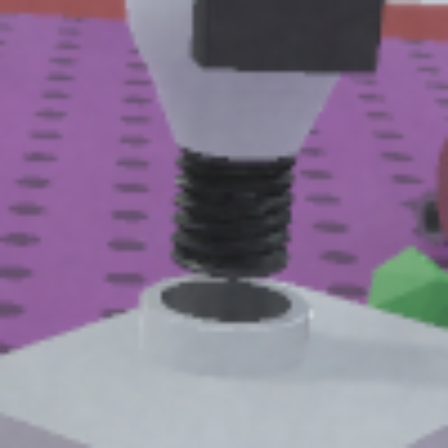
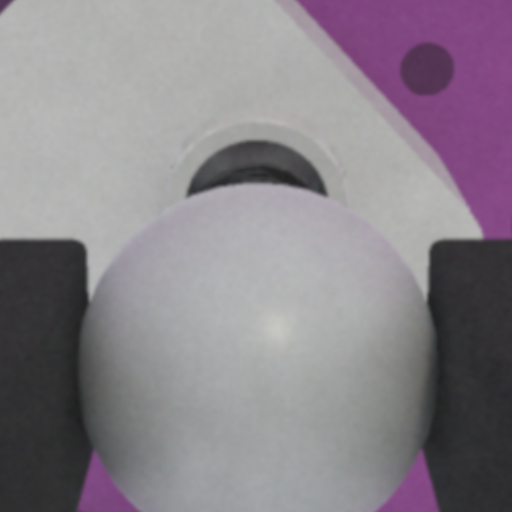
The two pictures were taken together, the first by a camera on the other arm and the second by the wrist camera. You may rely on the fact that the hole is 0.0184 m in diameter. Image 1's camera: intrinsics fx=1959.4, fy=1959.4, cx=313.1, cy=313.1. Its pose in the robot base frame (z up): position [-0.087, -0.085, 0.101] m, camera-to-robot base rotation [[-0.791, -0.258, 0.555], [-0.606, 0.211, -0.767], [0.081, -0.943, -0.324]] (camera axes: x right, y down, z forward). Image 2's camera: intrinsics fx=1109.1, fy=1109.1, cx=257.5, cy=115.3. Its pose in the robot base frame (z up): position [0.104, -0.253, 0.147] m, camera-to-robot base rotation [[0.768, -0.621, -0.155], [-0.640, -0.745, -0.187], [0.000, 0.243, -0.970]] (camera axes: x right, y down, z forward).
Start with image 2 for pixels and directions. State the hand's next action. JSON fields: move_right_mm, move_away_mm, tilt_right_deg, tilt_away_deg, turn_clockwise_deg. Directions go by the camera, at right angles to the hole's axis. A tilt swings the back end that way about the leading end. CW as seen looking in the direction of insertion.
{"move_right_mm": -0.1, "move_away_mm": 0.0, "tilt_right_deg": 0, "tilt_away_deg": 0, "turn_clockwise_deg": 0}
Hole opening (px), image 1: (226, 300)
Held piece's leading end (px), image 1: (229, 261)
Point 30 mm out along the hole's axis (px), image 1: (241, 90)
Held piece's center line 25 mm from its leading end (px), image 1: (241, 85)
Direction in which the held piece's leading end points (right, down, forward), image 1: [-0.08, 0.94, 0.32]
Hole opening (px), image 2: (257, 209)
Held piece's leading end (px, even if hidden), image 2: (258, 225)
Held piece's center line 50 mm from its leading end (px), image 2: (257, 440)
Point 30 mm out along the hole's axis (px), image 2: (256, 306)
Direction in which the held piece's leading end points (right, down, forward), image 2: [0.00, -0.24, 0.97]
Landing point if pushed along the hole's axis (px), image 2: (258, 210)
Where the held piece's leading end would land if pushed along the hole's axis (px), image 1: (226, 300)
